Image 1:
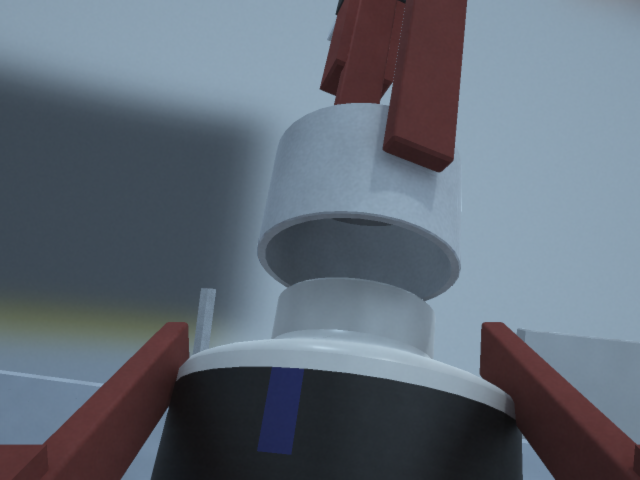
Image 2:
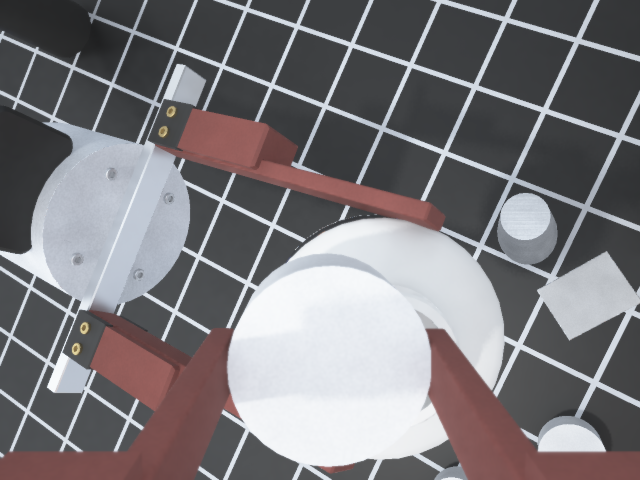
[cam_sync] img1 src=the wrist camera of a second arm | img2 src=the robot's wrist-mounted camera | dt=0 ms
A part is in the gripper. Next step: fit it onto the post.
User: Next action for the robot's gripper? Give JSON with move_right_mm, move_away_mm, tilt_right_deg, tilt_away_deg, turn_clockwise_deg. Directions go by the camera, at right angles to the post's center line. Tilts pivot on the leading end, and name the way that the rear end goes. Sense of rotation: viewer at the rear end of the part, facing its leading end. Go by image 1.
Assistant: {"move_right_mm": 0.9, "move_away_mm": 18.5, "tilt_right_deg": 1, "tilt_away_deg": -2, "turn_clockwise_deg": 0}
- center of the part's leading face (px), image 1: (356, 267)
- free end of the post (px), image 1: (356, 309)
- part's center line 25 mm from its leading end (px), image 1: (366, 172)
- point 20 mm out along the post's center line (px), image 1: (364, 235)
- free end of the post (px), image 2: (390, 362)
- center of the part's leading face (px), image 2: (325, 336)
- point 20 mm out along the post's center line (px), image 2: (401, 388)
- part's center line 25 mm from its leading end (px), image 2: (330, 366)
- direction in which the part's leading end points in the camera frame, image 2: [-0.04, -0.09, 1.00]
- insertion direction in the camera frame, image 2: [-0.01, -0.08, 1.00]
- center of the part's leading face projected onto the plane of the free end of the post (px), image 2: (325, 334)
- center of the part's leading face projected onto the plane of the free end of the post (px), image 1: (355, 276)

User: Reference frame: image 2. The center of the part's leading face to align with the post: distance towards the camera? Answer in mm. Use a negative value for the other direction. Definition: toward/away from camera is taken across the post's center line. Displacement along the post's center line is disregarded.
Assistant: -11.1
